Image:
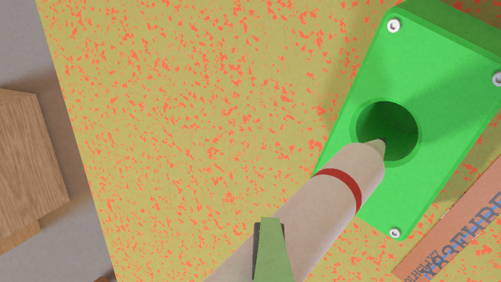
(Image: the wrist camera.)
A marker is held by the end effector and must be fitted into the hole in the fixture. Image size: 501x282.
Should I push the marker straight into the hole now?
Yes. It's lined up and straight, so slide it straight in.
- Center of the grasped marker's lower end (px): [384, 139]
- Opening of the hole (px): [384, 133]
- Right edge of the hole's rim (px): [416, 141]
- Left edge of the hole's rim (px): [354, 127]
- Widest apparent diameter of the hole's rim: 65 px
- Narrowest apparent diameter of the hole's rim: 58 px
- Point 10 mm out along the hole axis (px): [375, 143]
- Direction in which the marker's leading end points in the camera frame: [0.52, -0.46, 0.72]
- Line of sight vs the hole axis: 28°
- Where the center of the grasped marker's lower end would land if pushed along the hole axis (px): [385, 138]
